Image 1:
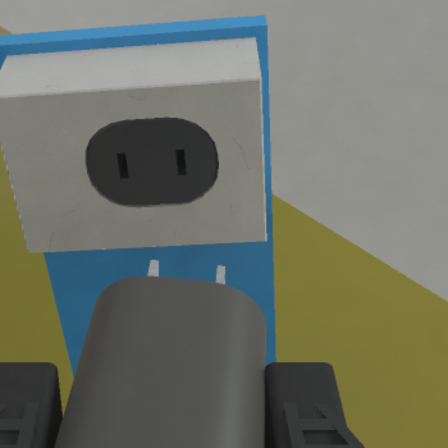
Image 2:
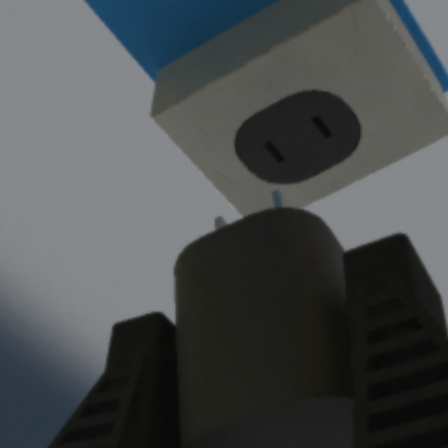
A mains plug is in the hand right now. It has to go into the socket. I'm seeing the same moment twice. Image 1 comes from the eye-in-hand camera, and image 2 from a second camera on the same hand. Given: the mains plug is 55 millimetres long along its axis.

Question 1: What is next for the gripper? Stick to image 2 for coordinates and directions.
Tilt the mains plug's back end 5° to the left, pivoting on its tip. Roll it 6° anticlockwise, as seen from its back end. Shift the mains plug 10.4 mm to the right and 3.2 mm further from the camera. Then guide it straight in.

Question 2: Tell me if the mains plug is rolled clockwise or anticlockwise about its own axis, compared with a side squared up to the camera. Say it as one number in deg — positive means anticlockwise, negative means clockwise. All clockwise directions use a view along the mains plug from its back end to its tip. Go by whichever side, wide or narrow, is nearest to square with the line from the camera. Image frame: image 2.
21

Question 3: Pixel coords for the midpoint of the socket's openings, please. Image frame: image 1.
[151, 164]

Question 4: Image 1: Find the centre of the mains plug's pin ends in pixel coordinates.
[187, 274]

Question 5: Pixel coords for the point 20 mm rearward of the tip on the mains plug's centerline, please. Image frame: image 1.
[176, 353]

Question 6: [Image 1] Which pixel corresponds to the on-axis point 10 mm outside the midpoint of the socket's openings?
[149, 191]

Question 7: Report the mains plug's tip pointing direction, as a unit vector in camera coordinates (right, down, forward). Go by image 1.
[0.13, -0.54, 0.83]

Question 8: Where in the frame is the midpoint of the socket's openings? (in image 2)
[297, 139]

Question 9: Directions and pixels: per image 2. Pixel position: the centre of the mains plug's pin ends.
[253, 213]

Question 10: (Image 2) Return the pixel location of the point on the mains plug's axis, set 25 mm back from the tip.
[268, 307]

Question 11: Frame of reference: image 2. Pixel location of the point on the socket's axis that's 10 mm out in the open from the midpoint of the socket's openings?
[300, 168]

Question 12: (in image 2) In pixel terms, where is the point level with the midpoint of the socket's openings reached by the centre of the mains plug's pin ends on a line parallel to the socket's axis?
[251, 131]

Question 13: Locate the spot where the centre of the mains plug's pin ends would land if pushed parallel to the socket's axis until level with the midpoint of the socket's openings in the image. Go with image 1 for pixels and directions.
[189, 191]
